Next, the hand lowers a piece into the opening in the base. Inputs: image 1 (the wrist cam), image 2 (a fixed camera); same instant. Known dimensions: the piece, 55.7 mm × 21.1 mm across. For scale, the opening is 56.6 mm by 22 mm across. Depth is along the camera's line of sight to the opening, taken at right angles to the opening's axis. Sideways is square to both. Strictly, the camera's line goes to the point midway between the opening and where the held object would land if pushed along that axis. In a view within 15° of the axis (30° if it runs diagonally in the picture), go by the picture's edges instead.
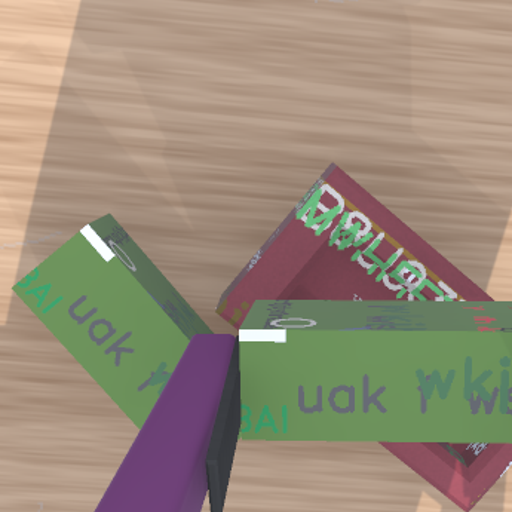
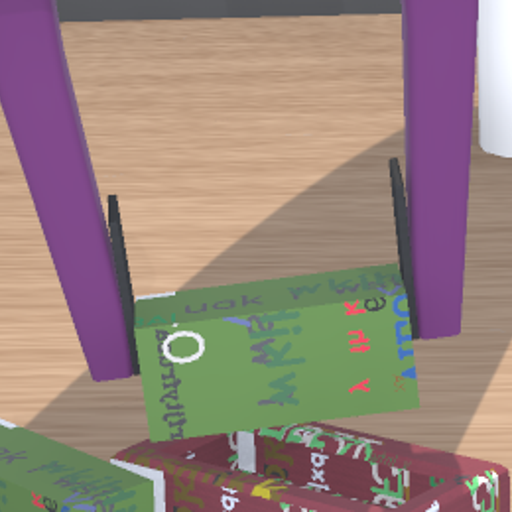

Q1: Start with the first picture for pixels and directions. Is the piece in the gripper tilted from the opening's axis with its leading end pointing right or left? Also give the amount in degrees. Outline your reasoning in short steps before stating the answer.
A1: Leading end at [390, 350]
20 mm back along its center line: [392, 379]
If it were straight, that would be at [402, 375]
The difference has a component of 10.5 px left
At about 5.37 px/mm, that's 10.5 / 5.37 = 2.0 mm
Its back end leans asin(2.0 / 20) = 6° that way, so its leading end points right
Answer: 6° right
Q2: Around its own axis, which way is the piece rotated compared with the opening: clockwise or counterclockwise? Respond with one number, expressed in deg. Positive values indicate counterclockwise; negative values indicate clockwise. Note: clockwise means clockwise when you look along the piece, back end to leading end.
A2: 40
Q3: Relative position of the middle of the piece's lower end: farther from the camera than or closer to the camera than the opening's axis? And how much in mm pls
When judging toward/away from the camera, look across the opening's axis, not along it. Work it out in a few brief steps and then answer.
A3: The first picture: leading end at [390, 350], opening at [407, 356]
The second picture: leading end at [283, 406], opening at [308, 460]
Let g be the gap along the axis, d the offset away from the first picture's camera, and s the offset to the right in the first picture
s ≈ -2.5 mm
In the first picture it looks -2.7 mm out along the axis: 0.27 g + 0.96 d + 0.02 s = -2.7
In the second picture it looks 11.2 mm out along the axis: 0.94 g - 0.3 d + 0.16 s = 11.2
Solving: g = 10.5 mm, d = -5.7 mm
Answer: 5.7 mm closer
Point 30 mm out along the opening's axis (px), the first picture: [427, 395]
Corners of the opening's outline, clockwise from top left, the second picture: [171, 449], [236, 421], [451, 471], [388, 504]
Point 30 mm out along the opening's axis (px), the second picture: [303, 322]
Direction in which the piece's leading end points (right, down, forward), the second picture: [0.13, 0.97, 0.21]
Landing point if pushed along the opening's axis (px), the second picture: [284, 454]
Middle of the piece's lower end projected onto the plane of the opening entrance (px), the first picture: [385, 338]
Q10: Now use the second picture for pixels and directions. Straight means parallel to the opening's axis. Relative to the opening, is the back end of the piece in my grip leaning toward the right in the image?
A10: No
